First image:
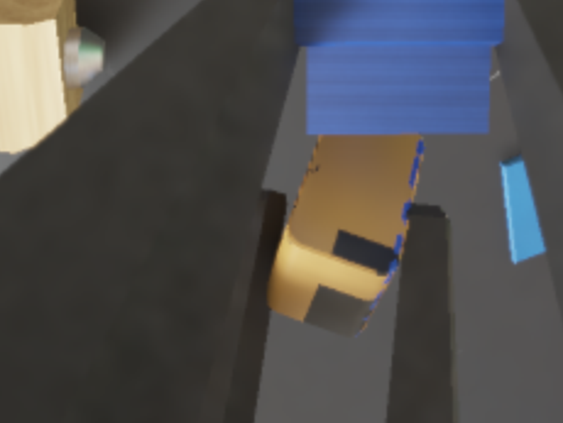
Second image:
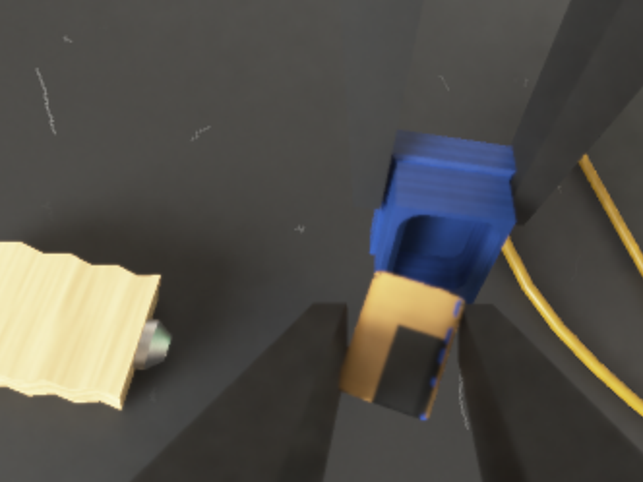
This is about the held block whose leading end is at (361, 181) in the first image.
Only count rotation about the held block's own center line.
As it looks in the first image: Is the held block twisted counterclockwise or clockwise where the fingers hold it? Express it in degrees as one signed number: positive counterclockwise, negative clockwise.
-4

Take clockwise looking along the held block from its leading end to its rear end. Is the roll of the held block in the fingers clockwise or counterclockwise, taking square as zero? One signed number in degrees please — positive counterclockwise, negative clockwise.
-4
